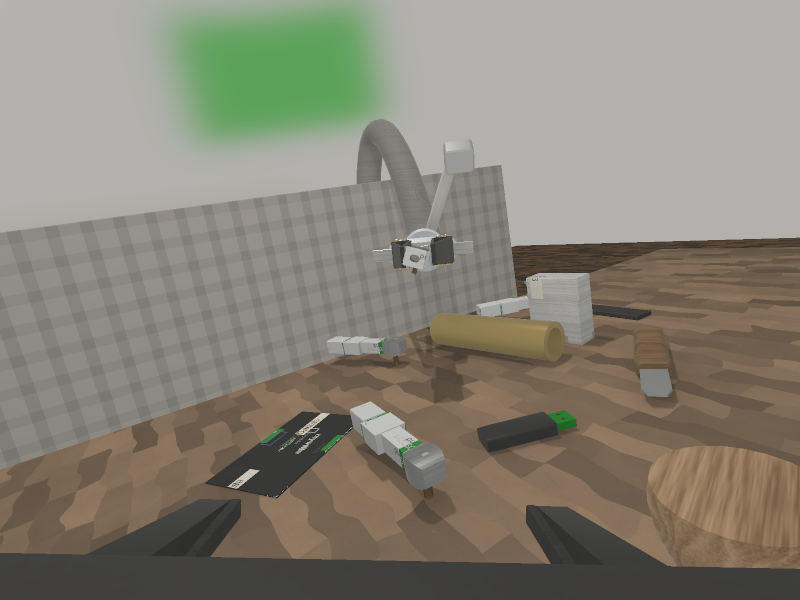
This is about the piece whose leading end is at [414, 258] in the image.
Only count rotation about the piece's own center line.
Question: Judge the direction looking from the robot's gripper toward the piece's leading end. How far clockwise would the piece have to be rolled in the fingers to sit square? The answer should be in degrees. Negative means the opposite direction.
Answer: 20

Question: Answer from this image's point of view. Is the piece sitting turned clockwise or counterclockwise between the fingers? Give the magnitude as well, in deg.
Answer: 20° clockwise

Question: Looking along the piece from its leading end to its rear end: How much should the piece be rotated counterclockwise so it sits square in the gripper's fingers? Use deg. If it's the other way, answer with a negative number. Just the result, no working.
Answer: 20
